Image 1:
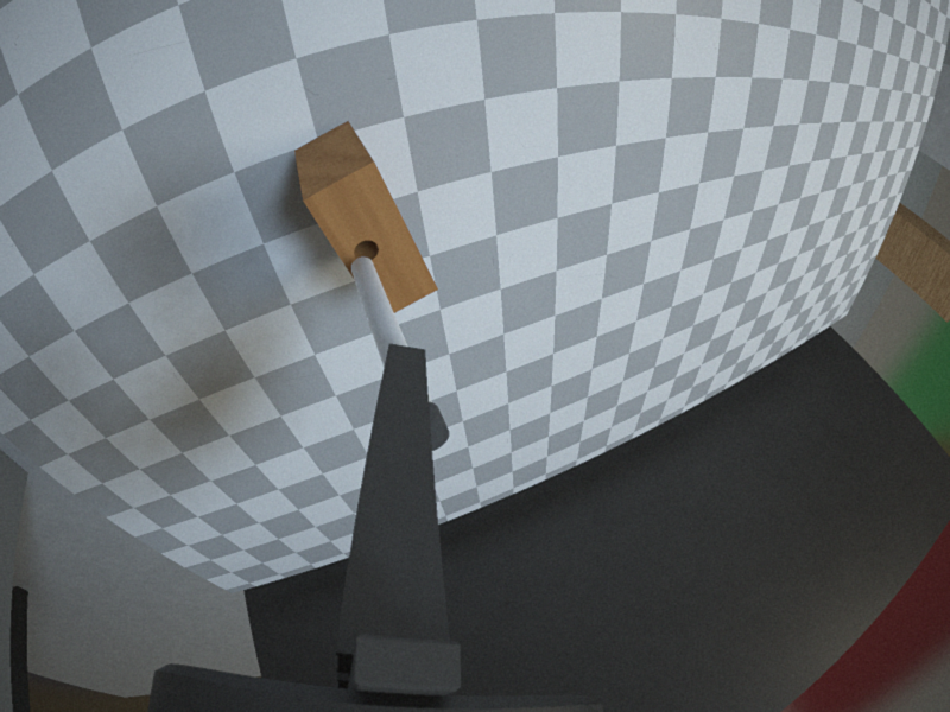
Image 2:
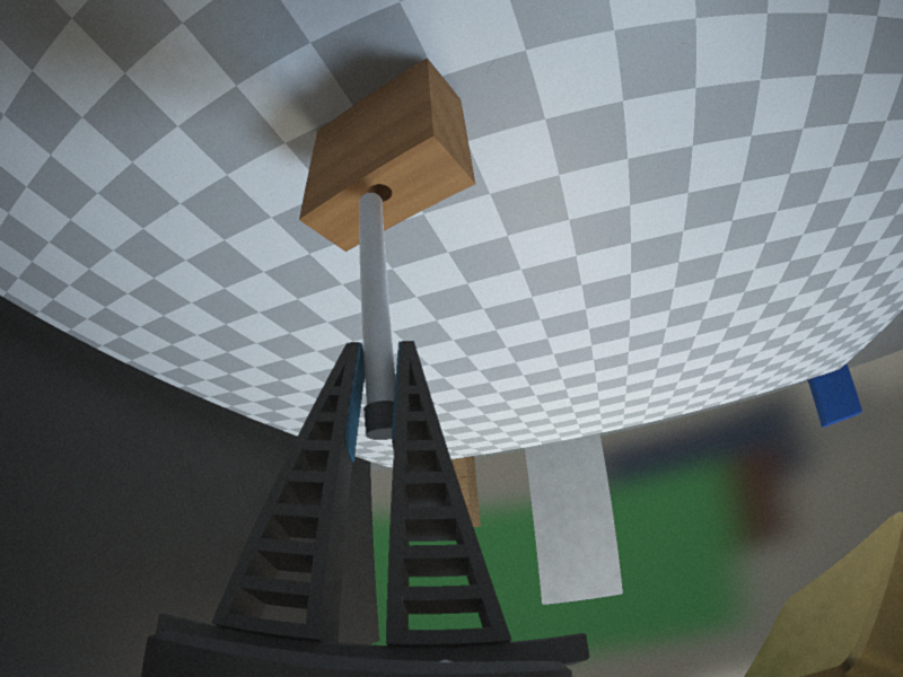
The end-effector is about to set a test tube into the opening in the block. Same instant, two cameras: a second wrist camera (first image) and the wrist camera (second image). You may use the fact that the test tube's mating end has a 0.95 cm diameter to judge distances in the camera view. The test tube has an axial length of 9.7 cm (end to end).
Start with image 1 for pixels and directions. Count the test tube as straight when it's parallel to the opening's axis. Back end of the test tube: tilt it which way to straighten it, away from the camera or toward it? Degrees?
Away from the camera, 4°
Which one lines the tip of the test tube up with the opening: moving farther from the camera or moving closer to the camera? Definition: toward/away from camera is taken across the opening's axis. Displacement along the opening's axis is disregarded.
Closer
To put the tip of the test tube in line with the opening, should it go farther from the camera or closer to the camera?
Closer
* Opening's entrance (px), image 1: [366, 251]
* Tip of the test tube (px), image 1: [361, 266]
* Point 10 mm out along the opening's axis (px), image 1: [371, 262]
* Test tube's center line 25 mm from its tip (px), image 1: [373, 296]
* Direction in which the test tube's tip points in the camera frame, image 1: [-0.36, -0.61, 0.70]
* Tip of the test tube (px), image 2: [370, 200]
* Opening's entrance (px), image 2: [379, 193]
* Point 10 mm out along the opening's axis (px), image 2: [378, 210]
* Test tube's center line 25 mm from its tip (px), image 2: [372, 245]
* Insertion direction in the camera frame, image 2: [-0.08, -0.89, 0.45]
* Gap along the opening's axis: 7.0 mm
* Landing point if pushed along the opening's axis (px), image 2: [371, 188]
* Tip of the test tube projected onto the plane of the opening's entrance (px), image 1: [358, 257]
